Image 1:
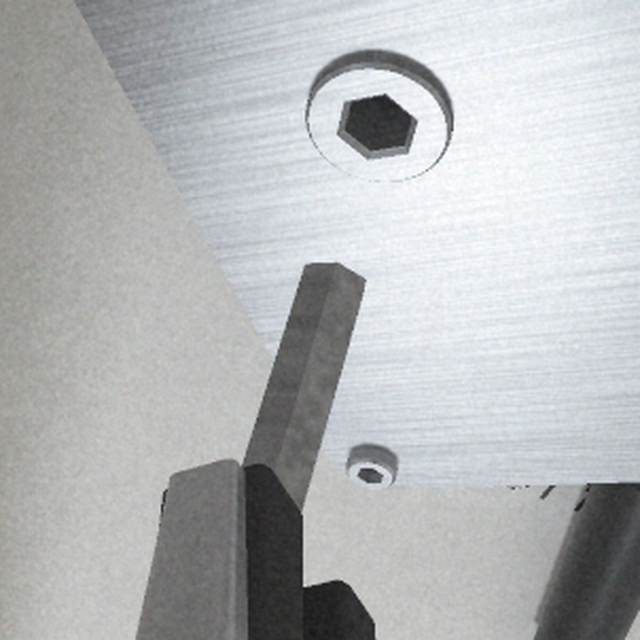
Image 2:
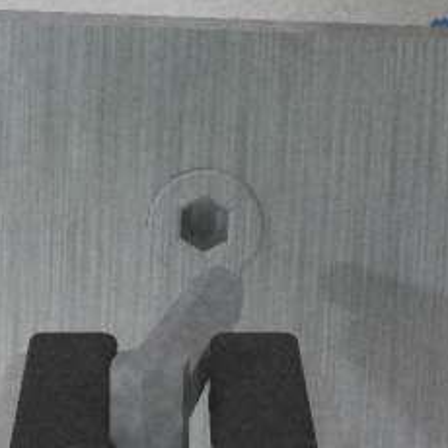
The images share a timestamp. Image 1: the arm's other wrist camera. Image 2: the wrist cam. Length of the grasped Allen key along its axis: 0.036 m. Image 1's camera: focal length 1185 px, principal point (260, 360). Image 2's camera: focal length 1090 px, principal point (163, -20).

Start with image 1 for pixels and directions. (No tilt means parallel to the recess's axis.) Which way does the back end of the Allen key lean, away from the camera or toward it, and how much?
Away from the camera, 13 degrees.
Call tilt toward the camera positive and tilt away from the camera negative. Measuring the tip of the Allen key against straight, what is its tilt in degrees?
+13°
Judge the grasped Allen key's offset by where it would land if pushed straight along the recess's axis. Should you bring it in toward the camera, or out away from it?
Out away from it
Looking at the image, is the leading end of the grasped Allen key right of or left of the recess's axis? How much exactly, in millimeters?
0 mm
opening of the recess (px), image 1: (376, 127)
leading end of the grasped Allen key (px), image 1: (335, 278)
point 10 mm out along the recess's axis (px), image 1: (355, 203)
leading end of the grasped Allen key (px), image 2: (218, 292)
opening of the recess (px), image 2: (204, 226)
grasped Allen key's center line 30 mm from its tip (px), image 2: (159, 387)
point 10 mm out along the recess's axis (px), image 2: (208, 255)
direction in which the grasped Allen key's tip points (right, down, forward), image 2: [0.19, 0.06, 0.98]
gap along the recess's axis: 20 mm
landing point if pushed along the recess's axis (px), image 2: (209, 230)
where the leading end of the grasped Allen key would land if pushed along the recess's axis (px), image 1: (379, 121)
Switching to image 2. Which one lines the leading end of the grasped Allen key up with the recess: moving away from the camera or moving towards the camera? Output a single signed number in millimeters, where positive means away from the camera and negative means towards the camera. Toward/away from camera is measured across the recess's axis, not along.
-1
